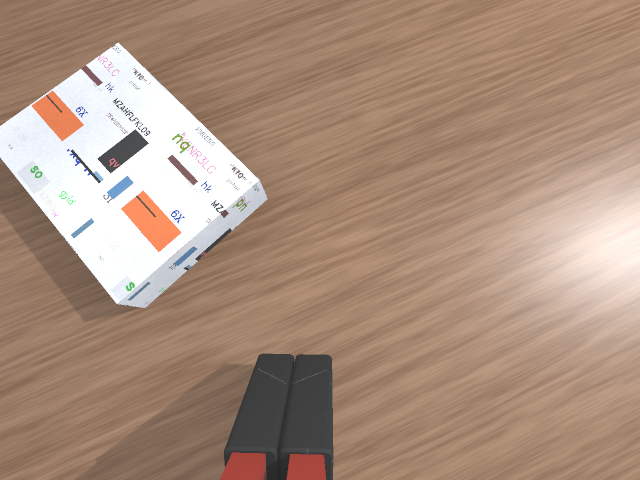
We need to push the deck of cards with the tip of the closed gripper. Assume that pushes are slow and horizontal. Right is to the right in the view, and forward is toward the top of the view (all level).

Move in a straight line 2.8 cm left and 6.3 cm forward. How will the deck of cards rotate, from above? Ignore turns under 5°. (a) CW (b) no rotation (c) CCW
c
